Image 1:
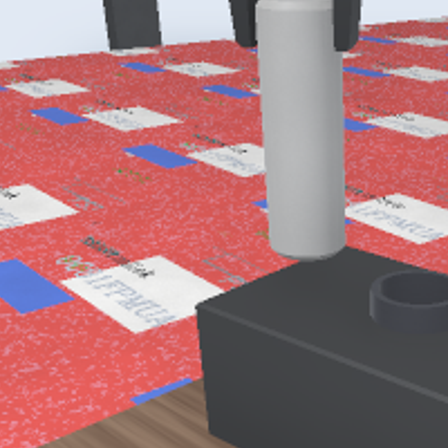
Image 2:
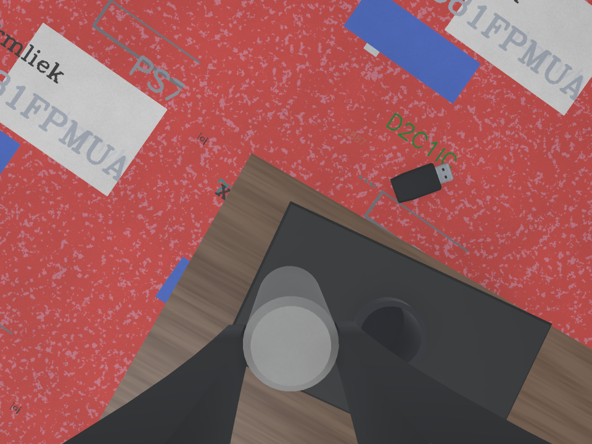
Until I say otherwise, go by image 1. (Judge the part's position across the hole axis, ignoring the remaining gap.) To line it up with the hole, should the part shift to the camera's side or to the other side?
the camera's side
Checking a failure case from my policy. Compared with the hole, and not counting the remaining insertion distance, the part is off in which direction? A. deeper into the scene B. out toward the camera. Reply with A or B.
A
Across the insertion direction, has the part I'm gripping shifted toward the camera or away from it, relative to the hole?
It has shifted away from the camera.
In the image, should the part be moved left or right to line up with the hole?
Right
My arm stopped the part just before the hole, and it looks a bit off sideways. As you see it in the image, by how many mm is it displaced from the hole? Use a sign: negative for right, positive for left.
+32 mm
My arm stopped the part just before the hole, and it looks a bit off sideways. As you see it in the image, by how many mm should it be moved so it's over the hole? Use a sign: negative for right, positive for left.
-32 mm
